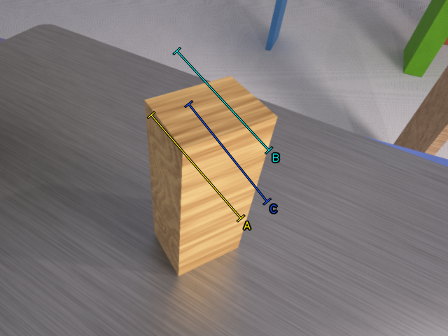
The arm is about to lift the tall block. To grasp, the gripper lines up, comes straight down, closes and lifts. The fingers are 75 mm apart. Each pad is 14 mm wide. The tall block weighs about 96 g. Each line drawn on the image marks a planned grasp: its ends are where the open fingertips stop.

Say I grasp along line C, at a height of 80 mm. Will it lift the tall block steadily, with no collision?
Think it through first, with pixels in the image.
Open fingertips: (188, 104) and (267, 201)
Way in: clear.
The fingers overlap it by 25 mm from their tips.
Width at the pads: 35 mm
Once gripped, the pads press on it head-on.
Weight: about 96 g
Center of mass: (201, 189), 9 mm horizontally from the middle of where it's gripped
The pads can hold that.
Answer: Yes.
